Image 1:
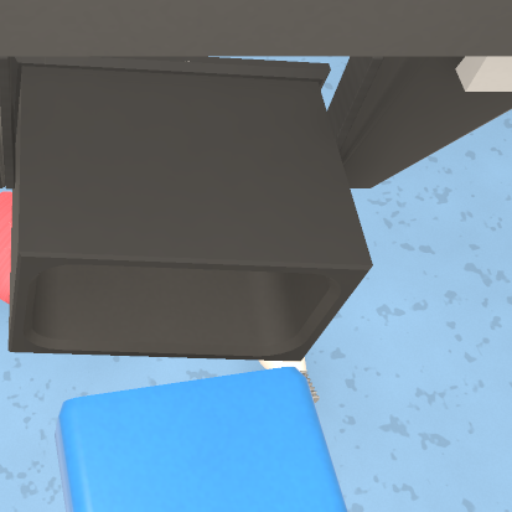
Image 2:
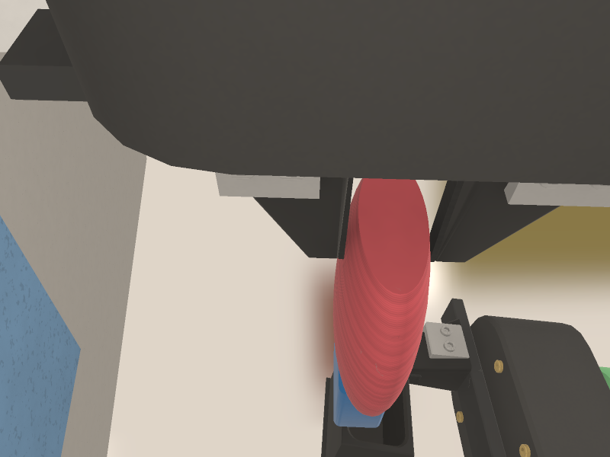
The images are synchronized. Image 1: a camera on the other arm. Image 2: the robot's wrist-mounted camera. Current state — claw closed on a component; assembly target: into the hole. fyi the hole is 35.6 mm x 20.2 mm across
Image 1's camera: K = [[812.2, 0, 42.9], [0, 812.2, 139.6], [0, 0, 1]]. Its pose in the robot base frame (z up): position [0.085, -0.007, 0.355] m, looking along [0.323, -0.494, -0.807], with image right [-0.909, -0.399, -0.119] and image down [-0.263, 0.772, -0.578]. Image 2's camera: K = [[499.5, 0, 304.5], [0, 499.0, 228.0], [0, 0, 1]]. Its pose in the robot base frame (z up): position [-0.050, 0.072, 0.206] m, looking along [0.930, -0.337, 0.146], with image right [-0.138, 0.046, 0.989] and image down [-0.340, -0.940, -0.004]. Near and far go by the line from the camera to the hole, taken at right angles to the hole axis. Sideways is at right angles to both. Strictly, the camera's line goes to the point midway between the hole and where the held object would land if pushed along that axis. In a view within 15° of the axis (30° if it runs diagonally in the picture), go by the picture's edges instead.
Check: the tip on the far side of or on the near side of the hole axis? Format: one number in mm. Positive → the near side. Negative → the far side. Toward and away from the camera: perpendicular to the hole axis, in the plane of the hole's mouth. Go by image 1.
-9.7

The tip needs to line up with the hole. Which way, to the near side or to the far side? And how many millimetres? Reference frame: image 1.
9.7 mm to the near side

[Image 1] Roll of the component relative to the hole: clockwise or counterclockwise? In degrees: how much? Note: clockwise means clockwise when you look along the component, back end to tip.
4 degrees counterclockwise

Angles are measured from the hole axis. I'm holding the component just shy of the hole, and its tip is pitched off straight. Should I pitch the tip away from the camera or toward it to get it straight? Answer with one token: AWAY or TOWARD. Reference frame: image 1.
AWAY

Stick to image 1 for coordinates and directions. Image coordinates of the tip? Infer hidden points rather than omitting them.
(173, 396)

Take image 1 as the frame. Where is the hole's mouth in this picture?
(175, 314)

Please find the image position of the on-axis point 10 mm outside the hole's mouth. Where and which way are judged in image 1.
(184, 391)

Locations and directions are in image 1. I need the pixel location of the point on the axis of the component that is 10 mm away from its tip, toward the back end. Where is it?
(191, 478)

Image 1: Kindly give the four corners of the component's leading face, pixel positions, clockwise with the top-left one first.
(63, 399), (300, 364), (268, 393), (57, 425)

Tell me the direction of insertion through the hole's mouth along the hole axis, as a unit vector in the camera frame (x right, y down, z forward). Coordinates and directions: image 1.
[0.00, -0.77, 0.64]

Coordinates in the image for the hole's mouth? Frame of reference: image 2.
(377, 394)

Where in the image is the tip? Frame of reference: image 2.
(355, 383)

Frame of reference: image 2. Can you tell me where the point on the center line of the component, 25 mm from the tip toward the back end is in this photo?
(362, 354)

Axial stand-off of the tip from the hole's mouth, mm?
6.6 mm

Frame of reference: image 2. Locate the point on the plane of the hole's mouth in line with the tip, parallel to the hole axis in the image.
(351, 392)

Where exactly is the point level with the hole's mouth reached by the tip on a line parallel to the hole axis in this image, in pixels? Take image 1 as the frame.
(168, 348)

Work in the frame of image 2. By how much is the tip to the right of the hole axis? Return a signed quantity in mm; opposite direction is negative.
-8.5

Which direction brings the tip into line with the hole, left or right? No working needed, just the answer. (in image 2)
right
